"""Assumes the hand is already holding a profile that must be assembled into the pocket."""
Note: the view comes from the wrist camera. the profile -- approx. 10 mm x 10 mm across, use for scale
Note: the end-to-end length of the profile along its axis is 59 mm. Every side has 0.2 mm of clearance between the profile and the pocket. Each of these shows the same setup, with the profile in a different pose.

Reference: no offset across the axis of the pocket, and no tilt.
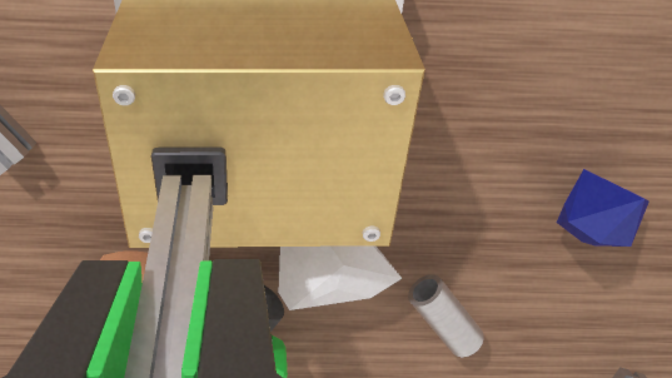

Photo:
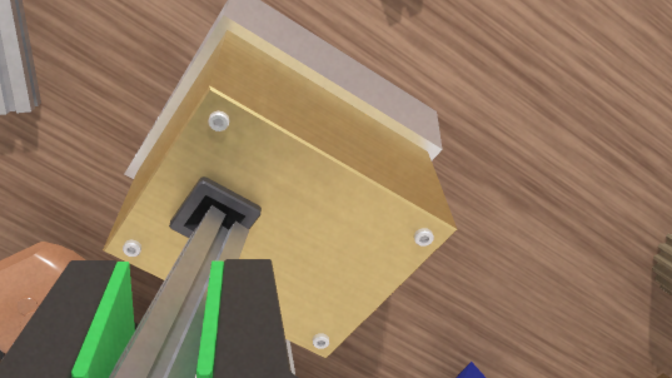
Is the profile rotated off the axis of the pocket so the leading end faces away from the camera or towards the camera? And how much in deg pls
12.4 degrees away

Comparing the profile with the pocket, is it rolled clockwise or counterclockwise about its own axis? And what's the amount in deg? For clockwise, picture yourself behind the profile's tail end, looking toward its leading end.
0.1 degrees counterclockwise
